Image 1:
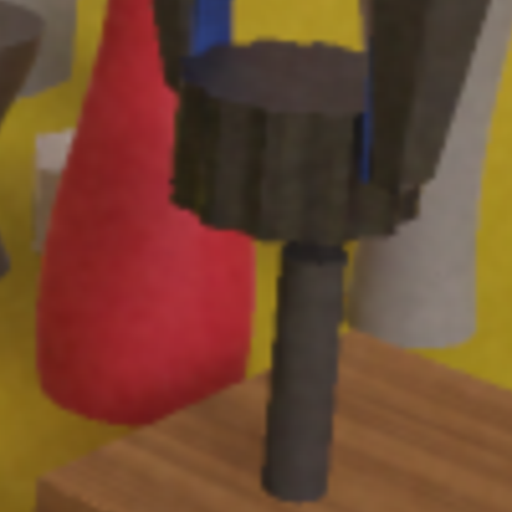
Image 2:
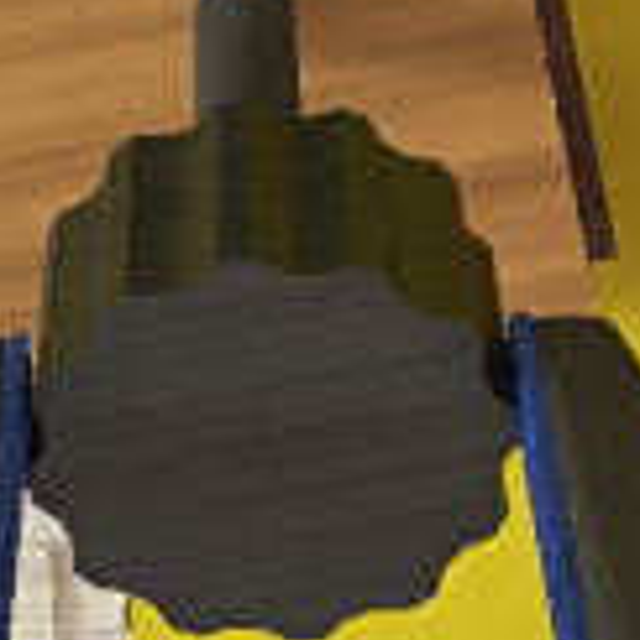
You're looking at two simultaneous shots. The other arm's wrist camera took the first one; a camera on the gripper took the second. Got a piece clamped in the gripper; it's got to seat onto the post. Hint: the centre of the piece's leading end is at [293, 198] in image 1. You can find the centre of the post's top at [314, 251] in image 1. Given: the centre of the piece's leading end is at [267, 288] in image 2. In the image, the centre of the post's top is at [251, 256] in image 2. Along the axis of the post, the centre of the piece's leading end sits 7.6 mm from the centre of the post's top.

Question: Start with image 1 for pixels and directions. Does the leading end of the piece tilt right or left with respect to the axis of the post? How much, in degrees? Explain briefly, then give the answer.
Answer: Leading end at [293, 198]
10 mm back along its center line: [299, 124]
If it were straight, that would be at [299, 124]
The difference has a component of 0.0 px left
At about 7.73 px/mm, that's 0.0 / 7.73 = 0.0 mm
Its tail end leans asin(0.0 / 10) = 0° that way
Answer: 0°
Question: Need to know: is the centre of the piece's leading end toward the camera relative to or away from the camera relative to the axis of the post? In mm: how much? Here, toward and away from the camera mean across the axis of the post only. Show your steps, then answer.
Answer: Image 1: leading end at [293, 198], post at [314, 251]
Image 2: leading end at [267, 288], post at [251, 256]
Let g be the gap along the axis, d the offset away from image 1's camera, and s the offset to the right in image 1
s ≈ -3.2 mm
In image 1 it looks 6.5 mm out along the axis: 0.93 g + 0.36 d = 6.5
In image 2 it looks 1.1 mm across the axis (right is positive): 0.74 d - 0.68 s = 1.1
Solving: g = 7.6 mm, d = -1.5 mm
Answer: 1.5 mm toward
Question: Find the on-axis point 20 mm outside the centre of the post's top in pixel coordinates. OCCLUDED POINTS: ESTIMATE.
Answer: [326, 104]
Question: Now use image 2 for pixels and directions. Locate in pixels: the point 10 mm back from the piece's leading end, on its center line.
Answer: [271, 387]
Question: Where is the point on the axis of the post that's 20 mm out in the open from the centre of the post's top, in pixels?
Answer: [257, 452]
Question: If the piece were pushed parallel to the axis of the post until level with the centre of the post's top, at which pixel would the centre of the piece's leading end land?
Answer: [264, 220]
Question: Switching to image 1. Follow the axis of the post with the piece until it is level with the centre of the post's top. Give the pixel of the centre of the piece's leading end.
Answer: [289, 254]
